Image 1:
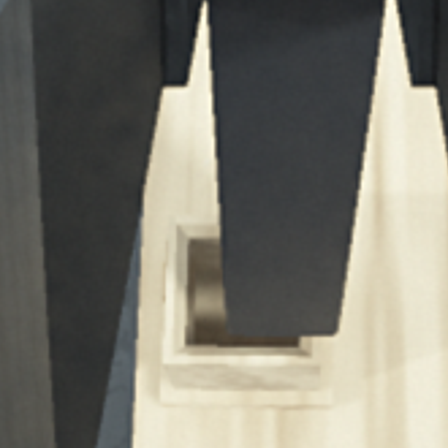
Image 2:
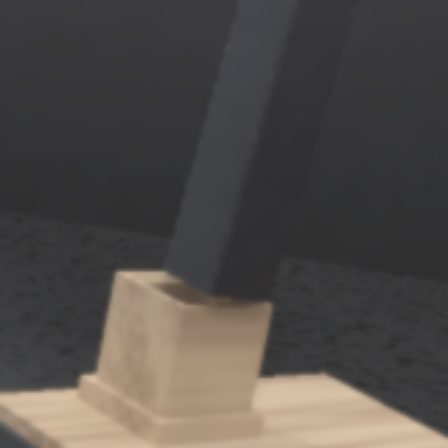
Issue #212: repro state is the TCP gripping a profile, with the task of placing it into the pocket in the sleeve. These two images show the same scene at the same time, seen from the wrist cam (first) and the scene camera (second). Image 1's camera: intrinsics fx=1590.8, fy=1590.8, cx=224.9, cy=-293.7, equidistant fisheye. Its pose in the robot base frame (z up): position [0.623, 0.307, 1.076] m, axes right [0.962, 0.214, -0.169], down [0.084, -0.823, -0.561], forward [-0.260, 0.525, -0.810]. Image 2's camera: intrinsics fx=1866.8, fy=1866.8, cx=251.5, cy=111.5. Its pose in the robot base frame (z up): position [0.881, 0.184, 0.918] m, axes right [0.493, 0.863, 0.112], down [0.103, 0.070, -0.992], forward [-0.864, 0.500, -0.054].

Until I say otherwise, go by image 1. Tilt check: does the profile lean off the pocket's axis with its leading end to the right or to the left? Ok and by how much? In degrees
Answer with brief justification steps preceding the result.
Leading end at (283, 283)
50 mm back along its center line: (289, 131)
If it were straight, that would be at (279, 172)
The difference has a component of 10.1 px to the right
At about 9.49 px/mm, that's 10.1 / 9.49 = 1.1 mm
Its tail end leans asin(1.1 / 50) = 1° that way, so its leading end points to the left
So: Left, 1°
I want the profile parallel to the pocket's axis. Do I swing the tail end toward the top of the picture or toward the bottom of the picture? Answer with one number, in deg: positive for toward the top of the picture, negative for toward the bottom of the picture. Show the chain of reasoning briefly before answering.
Leading end at (283, 283)
50 mm back along its center line: (289, 131)
If it were straight, that would be at (279, 172)
The difference has a component of 40.8 px toward the top of the picture
At about 8.89 px/mm, that's 40.8 / 8.89 = 4.6 mm
Its tail end leans asin(4.6 / 50) = 5° that way, so its leading end points toward the bottom of the picture
So: -5
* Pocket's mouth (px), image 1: (243, 289)
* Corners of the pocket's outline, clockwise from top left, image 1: (187, 234), (301, 235), (300, 345), (183, 344)
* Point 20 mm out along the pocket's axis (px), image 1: (238, 252)
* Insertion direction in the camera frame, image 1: [0.04, 0.57, 0.82]
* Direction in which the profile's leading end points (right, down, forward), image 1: [0.02, 0.64, 0.77]
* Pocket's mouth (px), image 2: (194, 288)
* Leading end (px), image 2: (215, 286)
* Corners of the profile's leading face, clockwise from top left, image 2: (160, 269), (220, 276), (271, 302), (210, 297)
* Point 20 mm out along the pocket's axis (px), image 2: (214, 184)
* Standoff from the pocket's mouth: 2.1 mm
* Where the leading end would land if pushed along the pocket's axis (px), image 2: (213, 297)
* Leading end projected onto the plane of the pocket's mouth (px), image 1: (283, 287)
